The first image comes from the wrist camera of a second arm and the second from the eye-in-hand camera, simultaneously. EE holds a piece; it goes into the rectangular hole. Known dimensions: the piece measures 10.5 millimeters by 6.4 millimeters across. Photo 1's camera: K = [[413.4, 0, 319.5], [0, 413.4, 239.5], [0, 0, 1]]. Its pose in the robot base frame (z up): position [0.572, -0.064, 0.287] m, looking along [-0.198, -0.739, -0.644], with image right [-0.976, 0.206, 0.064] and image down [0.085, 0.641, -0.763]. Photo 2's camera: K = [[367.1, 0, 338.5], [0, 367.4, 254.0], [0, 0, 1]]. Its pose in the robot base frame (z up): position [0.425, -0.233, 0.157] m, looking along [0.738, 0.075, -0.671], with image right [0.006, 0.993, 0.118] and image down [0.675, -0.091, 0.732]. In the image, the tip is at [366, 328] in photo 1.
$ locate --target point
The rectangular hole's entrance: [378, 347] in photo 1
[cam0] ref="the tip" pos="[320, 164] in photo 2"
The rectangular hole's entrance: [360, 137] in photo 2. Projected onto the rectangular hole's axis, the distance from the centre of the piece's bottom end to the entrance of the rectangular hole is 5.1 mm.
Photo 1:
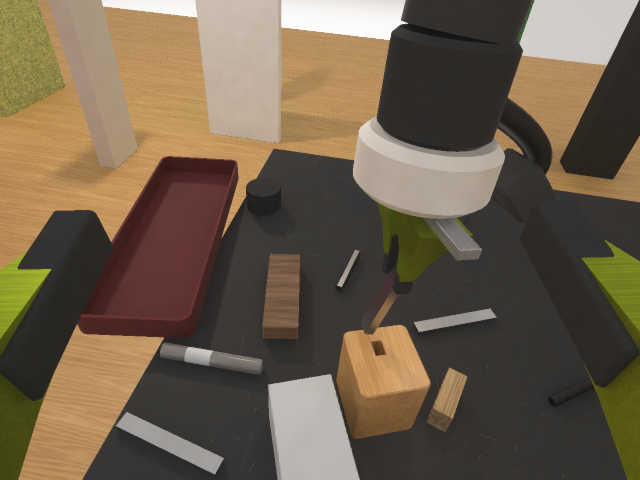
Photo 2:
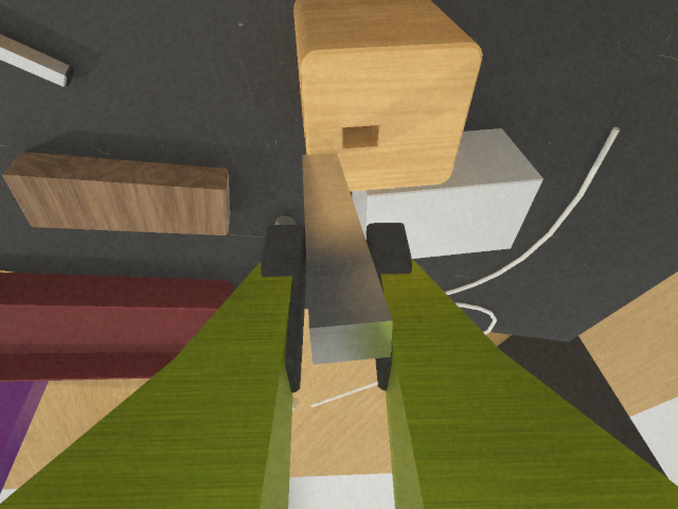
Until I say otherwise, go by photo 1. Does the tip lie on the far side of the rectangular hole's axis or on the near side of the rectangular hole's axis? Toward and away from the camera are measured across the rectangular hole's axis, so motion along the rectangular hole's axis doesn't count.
Far side
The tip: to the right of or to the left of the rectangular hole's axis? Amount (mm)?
10.7 mm left
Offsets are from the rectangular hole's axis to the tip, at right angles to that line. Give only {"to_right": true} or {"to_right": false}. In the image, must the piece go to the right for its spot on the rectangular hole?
{"to_right": true}
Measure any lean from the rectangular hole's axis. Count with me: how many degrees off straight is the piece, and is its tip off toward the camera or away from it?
9 degrees, toward the camera.
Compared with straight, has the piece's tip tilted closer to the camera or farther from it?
Closer to the camera.
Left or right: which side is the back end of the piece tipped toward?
Right
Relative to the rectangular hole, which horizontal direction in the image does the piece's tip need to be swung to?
Right
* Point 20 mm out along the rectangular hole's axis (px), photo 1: [383, 329]
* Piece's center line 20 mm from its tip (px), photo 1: [378, 308]
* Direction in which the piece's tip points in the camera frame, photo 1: [-0.34, 0.76, 0.55]
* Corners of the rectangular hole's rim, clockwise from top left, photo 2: [342, 128], [379, 126], [377, 146], [342, 149]
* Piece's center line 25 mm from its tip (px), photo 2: [325, 194]
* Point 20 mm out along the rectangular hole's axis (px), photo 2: [372, 176]
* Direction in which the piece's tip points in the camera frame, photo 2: [-0.10, -0.51, 0.85]
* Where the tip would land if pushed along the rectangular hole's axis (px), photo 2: [318, 155]
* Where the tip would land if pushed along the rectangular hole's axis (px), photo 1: [365, 332]
